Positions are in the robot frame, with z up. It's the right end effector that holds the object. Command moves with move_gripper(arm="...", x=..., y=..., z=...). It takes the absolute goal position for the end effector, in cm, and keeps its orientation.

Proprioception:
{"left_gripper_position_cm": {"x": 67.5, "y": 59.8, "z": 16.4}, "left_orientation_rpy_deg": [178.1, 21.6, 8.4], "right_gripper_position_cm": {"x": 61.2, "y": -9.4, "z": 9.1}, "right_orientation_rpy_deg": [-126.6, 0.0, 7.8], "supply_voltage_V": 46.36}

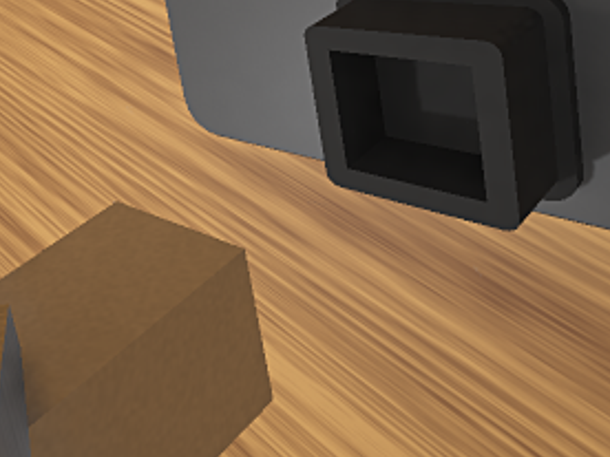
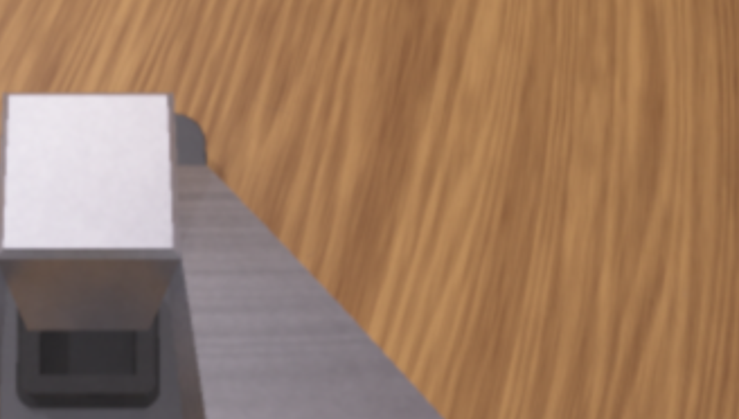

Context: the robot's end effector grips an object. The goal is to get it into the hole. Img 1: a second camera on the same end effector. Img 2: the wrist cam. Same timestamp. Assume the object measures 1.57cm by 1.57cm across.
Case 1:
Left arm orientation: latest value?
[178.1, 21.6, 8.4]
